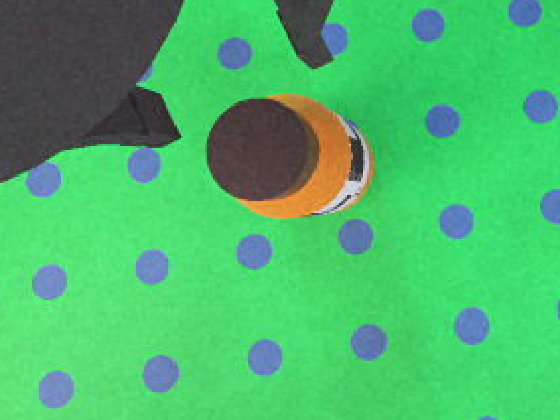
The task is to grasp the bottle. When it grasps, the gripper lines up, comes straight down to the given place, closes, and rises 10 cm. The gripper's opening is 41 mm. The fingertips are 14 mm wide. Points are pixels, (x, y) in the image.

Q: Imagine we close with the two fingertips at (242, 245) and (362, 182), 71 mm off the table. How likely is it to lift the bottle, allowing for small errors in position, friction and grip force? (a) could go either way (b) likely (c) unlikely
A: c
